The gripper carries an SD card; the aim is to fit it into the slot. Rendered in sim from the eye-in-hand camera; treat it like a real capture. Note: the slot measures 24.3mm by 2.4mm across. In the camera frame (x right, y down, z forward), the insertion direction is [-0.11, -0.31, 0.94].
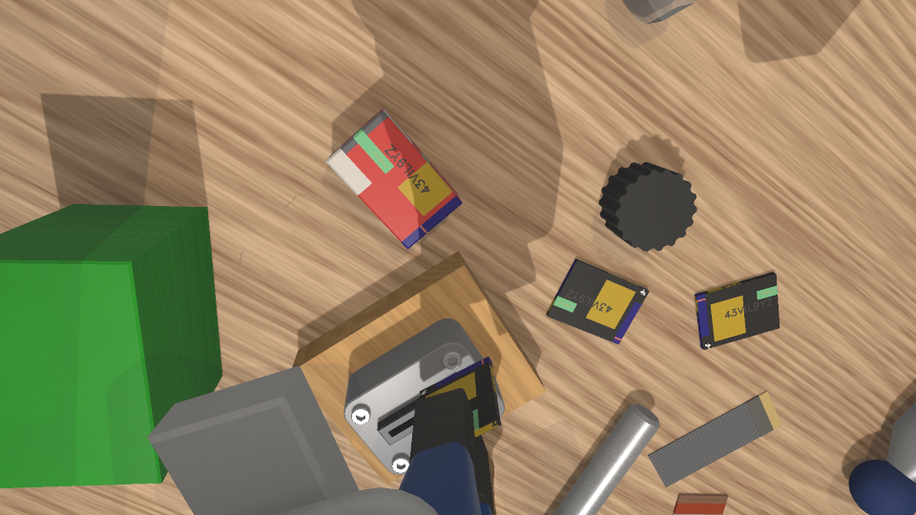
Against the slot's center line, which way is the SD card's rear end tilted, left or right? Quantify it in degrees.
left, 5.4 deg
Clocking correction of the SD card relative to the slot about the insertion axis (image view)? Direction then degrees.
CCW 1.7 deg
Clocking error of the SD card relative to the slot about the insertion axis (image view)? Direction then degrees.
CW 1.7 deg
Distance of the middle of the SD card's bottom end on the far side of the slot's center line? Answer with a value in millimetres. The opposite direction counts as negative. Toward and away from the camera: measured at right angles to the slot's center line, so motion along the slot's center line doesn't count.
-12.7
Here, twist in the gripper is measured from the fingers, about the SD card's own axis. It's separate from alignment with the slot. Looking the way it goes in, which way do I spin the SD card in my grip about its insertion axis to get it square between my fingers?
Clockwise
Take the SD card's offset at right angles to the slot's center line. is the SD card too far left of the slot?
no
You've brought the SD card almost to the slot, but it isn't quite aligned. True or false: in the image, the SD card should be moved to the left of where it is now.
True
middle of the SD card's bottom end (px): [455, 376]
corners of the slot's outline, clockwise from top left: [387, 432], [453, 392], [457, 398], [392, 437]
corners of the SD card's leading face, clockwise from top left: [419, 390], [488, 355], [491, 361], [423, 396]
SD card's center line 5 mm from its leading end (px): [455, 384]
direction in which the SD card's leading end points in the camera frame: [-0.01, -0.32, 0.95]
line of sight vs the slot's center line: 34.1 deg
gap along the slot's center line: 1.2 mm
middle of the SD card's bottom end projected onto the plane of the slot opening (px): [455, 374]
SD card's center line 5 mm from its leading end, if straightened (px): [457, 384]
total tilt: 5.4 deg
